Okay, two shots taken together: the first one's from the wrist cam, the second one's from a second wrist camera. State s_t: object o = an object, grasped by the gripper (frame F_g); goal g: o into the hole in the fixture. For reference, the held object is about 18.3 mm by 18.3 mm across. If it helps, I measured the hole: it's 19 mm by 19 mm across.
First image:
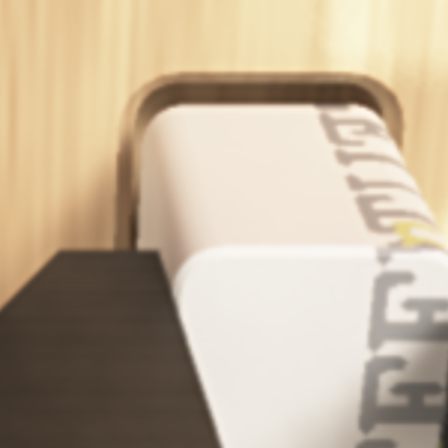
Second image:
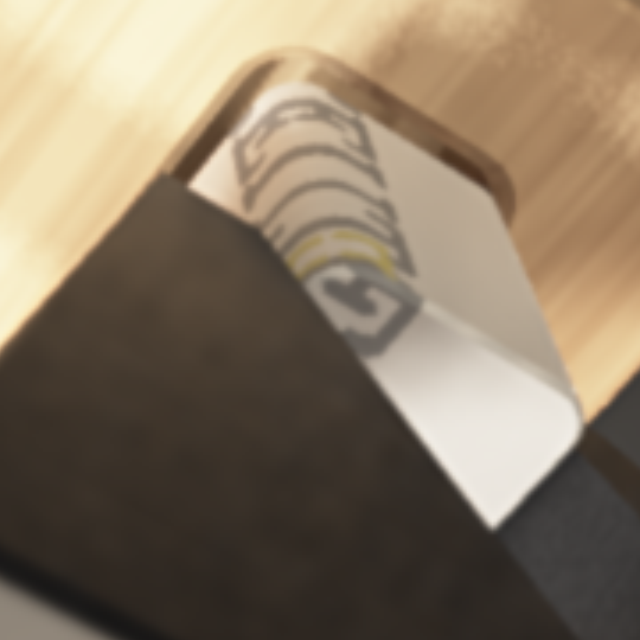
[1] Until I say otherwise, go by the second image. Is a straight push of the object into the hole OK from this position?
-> Yes. It's lined up and straight, so slide it straight in.
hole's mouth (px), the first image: (255, 202)
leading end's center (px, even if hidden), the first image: (258, 213)
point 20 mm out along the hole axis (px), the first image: (298, 333)
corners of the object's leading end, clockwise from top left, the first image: (149, 109), (383, 109), (362, 313), (140, 313)
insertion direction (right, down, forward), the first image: [0.00, -0.41, 0.91]
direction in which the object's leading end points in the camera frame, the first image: [0.00, -0.41, 0.91]
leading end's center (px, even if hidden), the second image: (312, 243)
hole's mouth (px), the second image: (307, 232)
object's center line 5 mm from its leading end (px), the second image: (323, 282)
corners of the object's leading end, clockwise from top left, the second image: (285, 71), (506, 209), (337, 401), (123, 276)
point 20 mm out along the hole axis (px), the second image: (352, 403)
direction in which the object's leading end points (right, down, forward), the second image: [0.02, -0.46, 0.89]
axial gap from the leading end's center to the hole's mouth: 2 mm
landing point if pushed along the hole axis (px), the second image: (309, 230)
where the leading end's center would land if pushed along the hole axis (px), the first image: (255, 204)
